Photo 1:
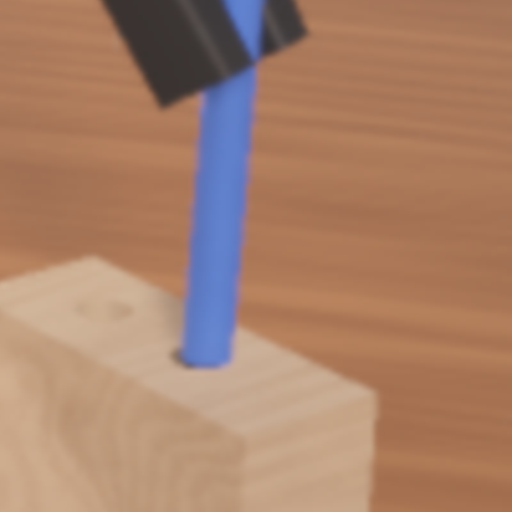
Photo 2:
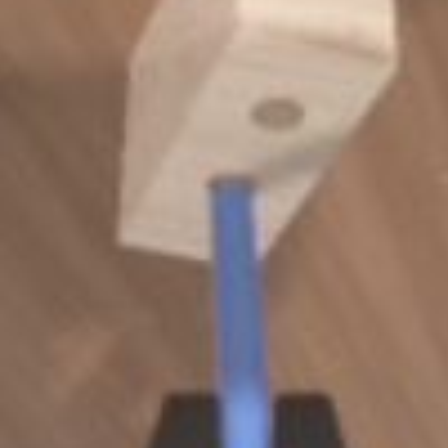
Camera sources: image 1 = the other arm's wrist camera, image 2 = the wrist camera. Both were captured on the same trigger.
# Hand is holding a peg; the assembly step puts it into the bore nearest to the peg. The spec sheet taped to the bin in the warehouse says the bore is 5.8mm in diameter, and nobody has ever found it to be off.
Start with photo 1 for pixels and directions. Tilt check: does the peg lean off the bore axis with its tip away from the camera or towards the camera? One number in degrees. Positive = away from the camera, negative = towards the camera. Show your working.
If it were straight, the peg would be seen about 66° from end-on
It's seen about 70° from end-on
Its rear end leans 70 - 66 = 4° away from the camera, so its tip points towards the camera
Final answer: -4
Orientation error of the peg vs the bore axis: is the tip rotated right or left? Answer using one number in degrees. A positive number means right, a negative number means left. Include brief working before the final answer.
Tip at (206,357)
30 mm back along its center line: (231,61)
If it were straight, that would be at (221,66)
The difference has a component of 9.6 px right
At about 10.55 px/mm, that's 9.6 / 10.55 = 0.9 mm
Its rear end leans asin(0.9 / 30) = 2° that way, so its tip points left
Final answer: -2
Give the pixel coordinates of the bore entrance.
(199,357)
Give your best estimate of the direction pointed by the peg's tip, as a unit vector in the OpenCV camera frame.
[-0.06, 0.97, 0.24]
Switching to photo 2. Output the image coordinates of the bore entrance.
(232,186)
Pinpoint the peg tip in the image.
(230,193)
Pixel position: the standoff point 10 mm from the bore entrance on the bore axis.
(231,263)
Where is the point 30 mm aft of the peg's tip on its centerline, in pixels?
(245,437)
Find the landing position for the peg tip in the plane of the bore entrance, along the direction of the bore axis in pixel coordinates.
(230,191)
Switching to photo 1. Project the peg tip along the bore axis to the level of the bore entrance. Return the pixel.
(206,360)
